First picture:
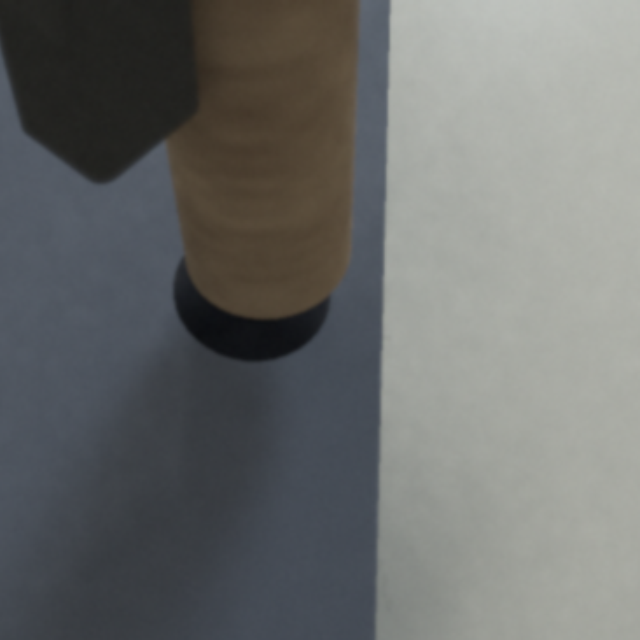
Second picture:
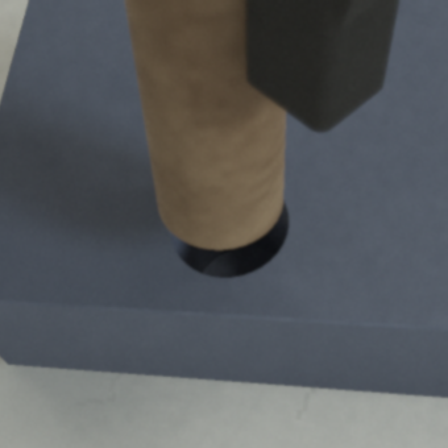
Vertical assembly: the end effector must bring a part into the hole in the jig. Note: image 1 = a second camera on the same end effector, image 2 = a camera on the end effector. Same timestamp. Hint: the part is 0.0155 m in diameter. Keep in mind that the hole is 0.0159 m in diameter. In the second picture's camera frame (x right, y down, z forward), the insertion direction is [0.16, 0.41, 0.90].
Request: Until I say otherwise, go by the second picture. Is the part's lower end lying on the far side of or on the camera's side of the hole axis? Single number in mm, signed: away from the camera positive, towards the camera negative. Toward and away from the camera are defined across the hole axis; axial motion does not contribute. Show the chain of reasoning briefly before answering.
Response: The second picture: bottom at x=220, y=208, hole at x=229, y=224
The first picture: bottom at x=268, y=262, hole at x=251, y=290
Let g be the gap along the axis, d the offset away from the second picture's camera, and s the offset to the right in the second picture
s ≈ -0.5 mm
In the second picture it looks 2.2 mm out along the axis: 0.52 g + 0.85 d = 2.2
In the first picture it looks 2.9 mm out along the axis: 0.51 g - 0.33 d + 0.8 s = 2.9
Solving: g = 5.8 mm, d = -1.0 mm
Answer: -1.0

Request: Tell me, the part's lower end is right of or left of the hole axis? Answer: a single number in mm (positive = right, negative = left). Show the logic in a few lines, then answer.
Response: Bottom at x=220, y=208, hole at x=229, y=224
Gap along the axis ≈ 5.9 mm
Pushed straight in, it lands at x=226, y=232
Its miss has a component of 4.0 px left
Scale that way ≈ 7.6 px/mm
Offset = 4.0 / 7.6 = 0.5 mm
Answer: -0.5

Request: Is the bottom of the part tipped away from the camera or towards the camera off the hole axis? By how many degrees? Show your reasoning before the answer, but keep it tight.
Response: If it were straight, the part would be seen about 33° from end-on
It's seen about 39° from end-on
Its tail end leans 39 - 33 = 6° away from the camera, so its bottom points towards the camera
Answer: Towards, 6 deg

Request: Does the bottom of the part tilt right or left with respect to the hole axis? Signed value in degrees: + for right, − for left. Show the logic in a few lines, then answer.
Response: Bottom at x=220, y=208
30 mm back along its center line: x=208, y=11
If it were straight, that would be at x=177, y=41
The difference has a component of 37.0 px right
At about 10.56 px/mm, that's 37.0 / 10.56 = 3.5 mm
Its tail end leans asin(3.5 / 30) = 7° that way, so its bottom points left
Answer: -7
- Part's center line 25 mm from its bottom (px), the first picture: x=255, y=64
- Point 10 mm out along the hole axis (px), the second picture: x=218, y=182
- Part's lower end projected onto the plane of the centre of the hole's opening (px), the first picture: x=263, y=293
